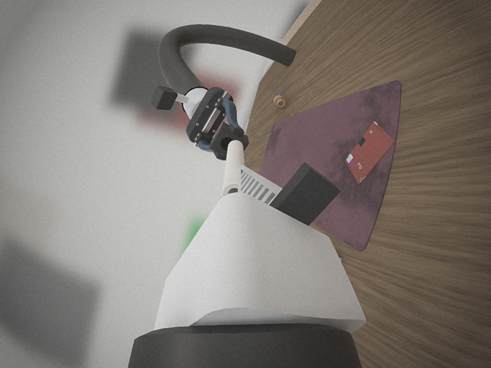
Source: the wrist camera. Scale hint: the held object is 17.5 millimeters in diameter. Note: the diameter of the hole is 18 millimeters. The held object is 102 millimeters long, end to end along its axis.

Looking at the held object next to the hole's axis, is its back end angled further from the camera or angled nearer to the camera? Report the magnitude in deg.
0.0 degrees

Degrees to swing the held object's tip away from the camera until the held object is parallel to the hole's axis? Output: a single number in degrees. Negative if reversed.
0.0
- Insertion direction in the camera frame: [-0.04, -0.48, 0.88]
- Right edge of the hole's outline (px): x=234, y=144
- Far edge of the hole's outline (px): x=227, y=150

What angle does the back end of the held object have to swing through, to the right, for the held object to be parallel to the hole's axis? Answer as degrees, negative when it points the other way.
0.0

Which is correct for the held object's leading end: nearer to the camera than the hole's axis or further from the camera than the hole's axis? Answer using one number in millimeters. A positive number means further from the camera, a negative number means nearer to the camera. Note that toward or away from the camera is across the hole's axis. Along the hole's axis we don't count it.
-5.4

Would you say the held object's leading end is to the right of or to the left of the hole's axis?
Right

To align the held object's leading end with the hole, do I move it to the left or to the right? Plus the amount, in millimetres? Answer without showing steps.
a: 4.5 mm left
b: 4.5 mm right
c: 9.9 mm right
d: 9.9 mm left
d
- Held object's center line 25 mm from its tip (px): x=235, y=154
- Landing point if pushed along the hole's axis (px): x=235, y=140
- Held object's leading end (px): x=235, y=147
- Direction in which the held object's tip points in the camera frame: [-0.04, -0.48, 0.88]
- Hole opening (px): x=227, y=144
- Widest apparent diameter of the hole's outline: 14 px
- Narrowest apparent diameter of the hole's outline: 13 px
